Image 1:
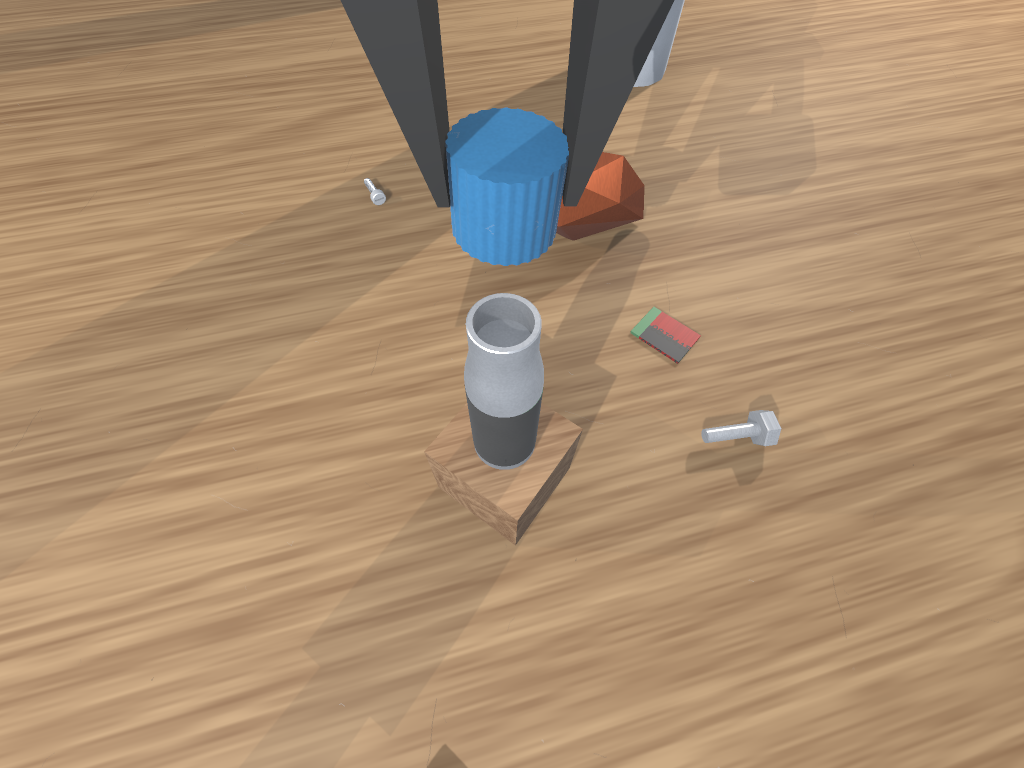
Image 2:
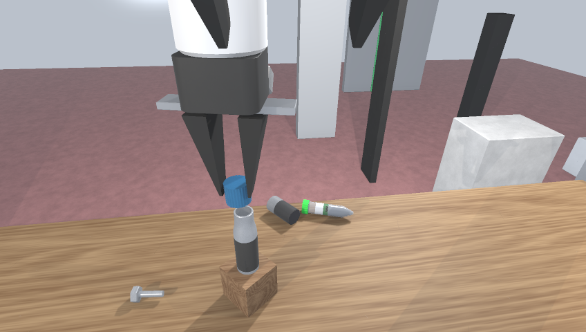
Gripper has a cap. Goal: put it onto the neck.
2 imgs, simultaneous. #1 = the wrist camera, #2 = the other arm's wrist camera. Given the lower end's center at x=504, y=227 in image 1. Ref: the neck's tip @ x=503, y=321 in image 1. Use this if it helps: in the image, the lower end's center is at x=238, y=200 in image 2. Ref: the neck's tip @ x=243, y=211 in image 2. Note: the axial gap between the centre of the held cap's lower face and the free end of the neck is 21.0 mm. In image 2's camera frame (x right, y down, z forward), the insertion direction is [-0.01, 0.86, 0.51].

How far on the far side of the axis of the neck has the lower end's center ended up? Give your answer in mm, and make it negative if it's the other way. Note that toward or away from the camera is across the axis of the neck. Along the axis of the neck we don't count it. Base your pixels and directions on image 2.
-10.1
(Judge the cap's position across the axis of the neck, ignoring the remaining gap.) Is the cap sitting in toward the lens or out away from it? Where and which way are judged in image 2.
in
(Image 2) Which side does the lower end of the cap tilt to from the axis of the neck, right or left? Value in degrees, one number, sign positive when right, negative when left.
2
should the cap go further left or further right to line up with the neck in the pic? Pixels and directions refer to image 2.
further right
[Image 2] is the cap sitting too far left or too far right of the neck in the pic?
too far left
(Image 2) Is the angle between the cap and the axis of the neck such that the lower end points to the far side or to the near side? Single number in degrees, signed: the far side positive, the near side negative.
-1
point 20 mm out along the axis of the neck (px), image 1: x=503, y=265
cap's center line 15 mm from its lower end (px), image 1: x=506, y=168
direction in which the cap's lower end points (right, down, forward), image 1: [-0.05, 0.50, 0.87]
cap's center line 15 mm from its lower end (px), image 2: x=236, y=186
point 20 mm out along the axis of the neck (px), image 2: x=241, y=194
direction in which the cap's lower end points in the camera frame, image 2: [0.03, 0.86, 0.50]
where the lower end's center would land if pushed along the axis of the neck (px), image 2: x=240, y=218
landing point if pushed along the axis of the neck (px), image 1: x=504, y=289
